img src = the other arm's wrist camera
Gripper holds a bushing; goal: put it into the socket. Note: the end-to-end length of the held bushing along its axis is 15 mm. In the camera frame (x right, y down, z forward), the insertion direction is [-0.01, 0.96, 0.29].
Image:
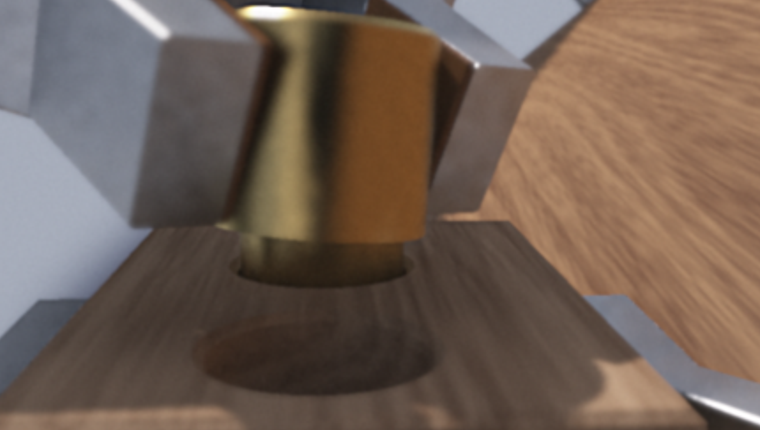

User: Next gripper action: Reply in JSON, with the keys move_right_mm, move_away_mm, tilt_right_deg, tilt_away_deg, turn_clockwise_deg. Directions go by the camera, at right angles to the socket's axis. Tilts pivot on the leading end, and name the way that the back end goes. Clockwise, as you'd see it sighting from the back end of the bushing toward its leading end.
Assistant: {"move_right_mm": 0.2, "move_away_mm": -4.5, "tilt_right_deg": -4, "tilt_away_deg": -5, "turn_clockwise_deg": 0}
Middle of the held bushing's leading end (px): (316, 225)
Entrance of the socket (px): (320, 347)
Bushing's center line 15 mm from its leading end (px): (329, 26)
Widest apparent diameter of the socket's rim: 233 px
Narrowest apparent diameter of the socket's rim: 79 px
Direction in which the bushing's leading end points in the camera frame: [-0.08, 0.98, 0.20]
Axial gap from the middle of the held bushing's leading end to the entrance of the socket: 9 mm
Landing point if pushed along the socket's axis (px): (317, 328)
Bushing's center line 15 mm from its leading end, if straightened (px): (314, 24)
